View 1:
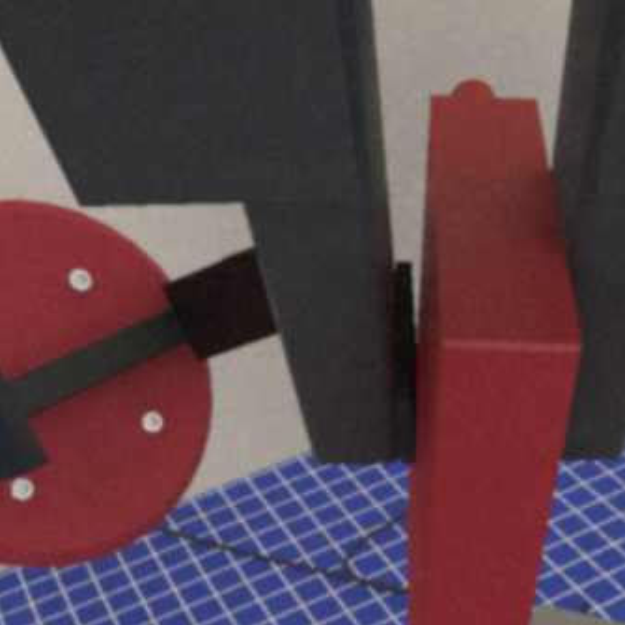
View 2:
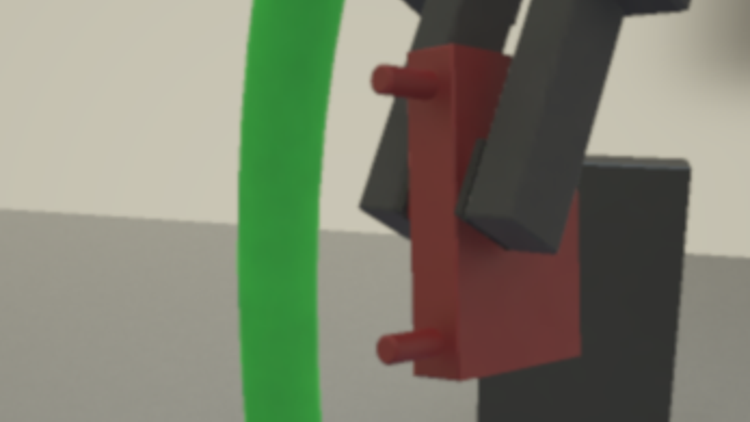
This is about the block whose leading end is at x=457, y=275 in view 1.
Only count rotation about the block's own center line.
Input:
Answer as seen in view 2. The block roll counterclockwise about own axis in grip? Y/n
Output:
yes
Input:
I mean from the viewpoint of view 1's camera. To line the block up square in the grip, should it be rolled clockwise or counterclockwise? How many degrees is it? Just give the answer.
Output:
4 degrees counterclockwise
